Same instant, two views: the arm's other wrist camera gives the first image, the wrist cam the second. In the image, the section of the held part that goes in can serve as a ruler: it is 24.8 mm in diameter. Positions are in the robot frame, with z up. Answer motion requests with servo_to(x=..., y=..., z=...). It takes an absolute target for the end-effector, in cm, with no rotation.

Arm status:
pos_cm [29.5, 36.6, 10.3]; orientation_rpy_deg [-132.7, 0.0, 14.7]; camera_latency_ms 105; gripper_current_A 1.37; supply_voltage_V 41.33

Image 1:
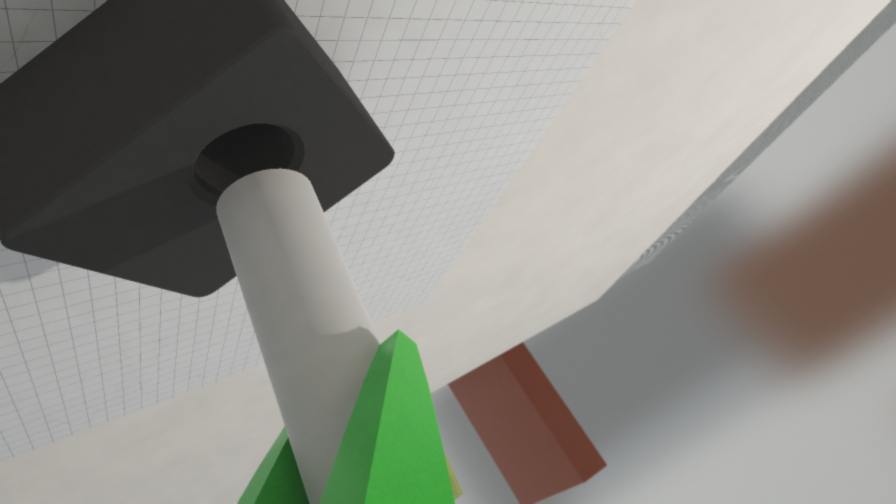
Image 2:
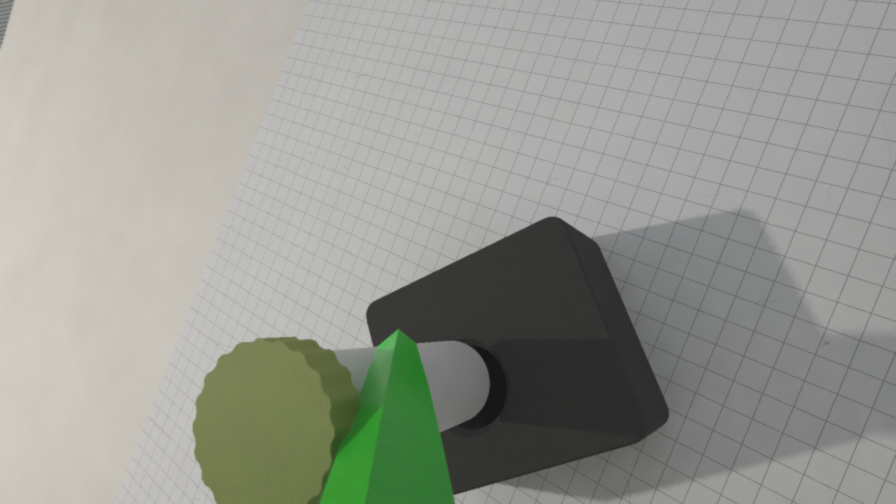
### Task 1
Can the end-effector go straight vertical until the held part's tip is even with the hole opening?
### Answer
servo_to(x=29.5, y=36.6, z=9.3)
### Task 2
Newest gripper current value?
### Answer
1.37 A
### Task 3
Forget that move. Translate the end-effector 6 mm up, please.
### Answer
servo_to(x=29.5, y=36.6, z=10.9)
